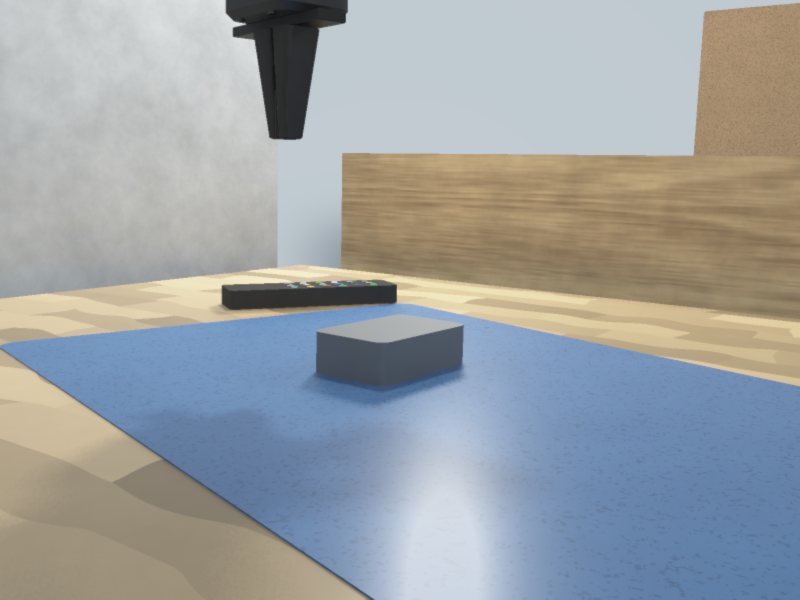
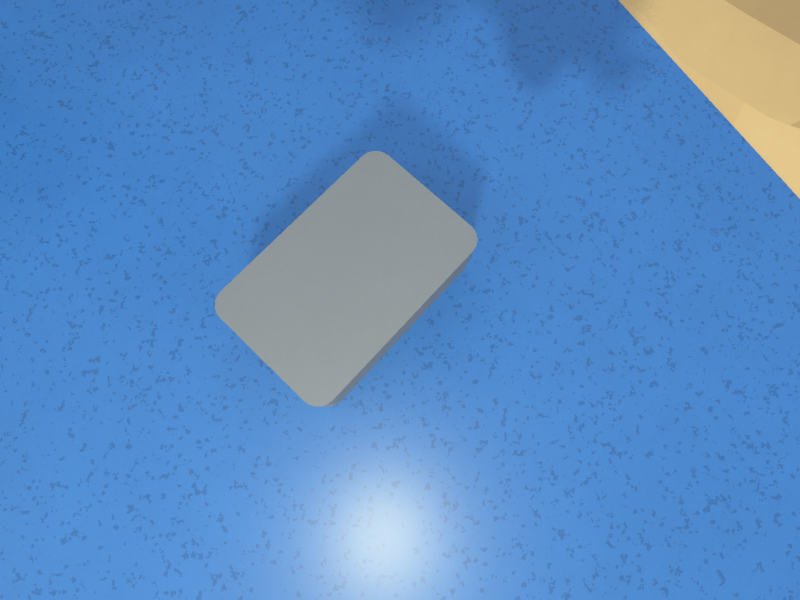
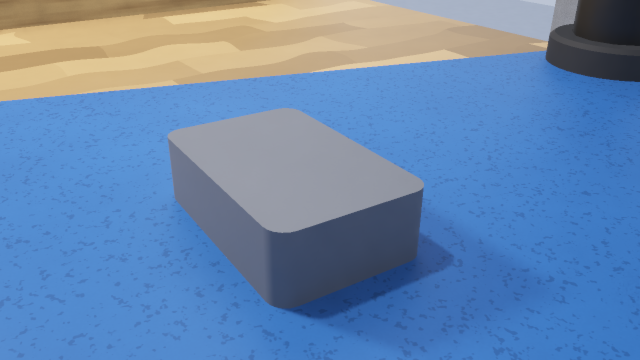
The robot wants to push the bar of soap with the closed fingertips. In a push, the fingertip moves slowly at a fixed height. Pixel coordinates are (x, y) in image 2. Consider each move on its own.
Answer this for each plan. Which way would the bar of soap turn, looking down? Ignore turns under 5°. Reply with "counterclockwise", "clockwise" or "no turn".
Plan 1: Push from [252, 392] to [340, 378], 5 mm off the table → counterclockwise
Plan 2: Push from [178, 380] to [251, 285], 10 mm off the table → clockwise
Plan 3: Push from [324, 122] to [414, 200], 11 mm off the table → clockwise
